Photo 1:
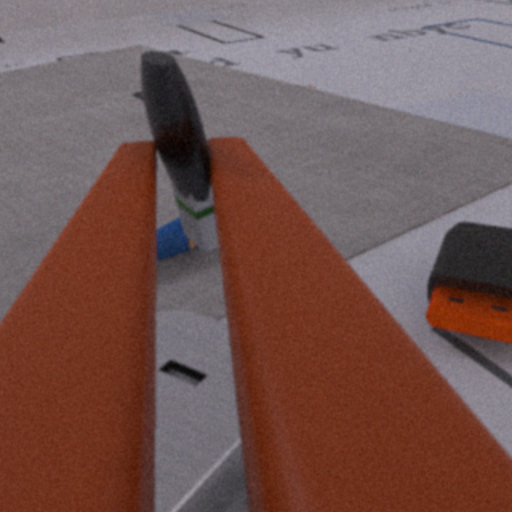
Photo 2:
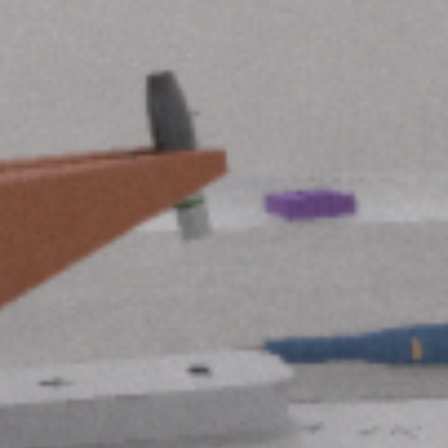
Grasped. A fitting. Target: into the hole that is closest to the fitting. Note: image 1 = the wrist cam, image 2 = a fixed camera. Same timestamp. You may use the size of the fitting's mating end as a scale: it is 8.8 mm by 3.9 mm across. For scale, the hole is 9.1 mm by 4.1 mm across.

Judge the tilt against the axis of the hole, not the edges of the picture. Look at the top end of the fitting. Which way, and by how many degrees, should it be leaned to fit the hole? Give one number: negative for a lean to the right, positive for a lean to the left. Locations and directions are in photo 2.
-10°
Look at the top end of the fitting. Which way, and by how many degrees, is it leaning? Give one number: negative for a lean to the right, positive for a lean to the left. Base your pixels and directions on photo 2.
+10°
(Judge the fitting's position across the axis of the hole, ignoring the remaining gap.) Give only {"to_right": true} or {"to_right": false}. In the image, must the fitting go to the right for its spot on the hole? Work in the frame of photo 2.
{"to_right": false}
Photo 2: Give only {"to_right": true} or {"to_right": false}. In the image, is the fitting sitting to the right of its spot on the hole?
{"to_right": true}
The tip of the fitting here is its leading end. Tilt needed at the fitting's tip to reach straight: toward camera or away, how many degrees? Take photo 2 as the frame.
Away, 5°
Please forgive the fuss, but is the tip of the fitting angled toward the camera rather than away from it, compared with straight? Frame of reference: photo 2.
Yes
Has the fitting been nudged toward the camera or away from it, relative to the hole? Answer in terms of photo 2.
Toward it
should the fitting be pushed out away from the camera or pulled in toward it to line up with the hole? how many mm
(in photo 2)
pushed out away from the camera, 6.2 mm
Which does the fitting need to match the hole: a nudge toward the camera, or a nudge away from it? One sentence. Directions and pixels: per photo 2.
It needs a nudge away from the camera.
